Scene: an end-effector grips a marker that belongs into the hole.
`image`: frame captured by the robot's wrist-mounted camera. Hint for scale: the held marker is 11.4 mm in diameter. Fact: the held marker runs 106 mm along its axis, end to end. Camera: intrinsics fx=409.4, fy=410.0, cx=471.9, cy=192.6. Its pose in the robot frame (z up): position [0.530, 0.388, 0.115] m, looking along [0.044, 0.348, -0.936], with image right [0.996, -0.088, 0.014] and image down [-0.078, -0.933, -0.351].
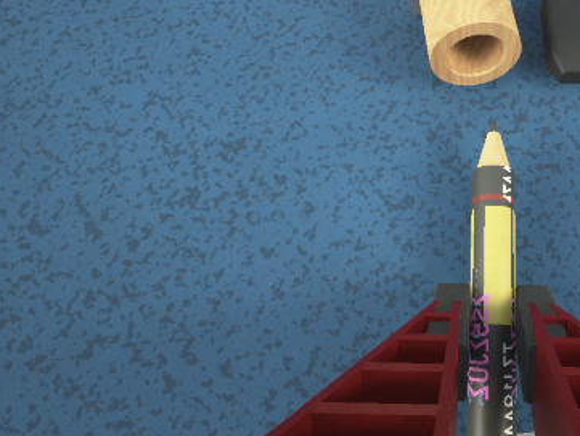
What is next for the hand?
Swing the marker's rear end 11 deg right, pivoting on its leading end. Shift the marker 5.8 mm to the near side. Then push it straight in.

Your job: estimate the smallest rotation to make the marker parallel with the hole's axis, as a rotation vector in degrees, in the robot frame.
[-2, 0, 11]

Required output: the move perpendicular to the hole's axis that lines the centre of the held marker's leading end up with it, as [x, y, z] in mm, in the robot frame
[-2.0, -0.2, 5.6]
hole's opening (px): (476, 57)
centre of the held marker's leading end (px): (493, 121)
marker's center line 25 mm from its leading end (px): (493, 204)
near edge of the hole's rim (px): (471, 37)
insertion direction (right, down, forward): [-0.17, -0.92, 0.34]
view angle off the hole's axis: 52 deg
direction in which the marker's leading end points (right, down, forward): [0.02, -0.95, 0.32]
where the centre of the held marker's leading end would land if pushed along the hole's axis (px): (482, 68)
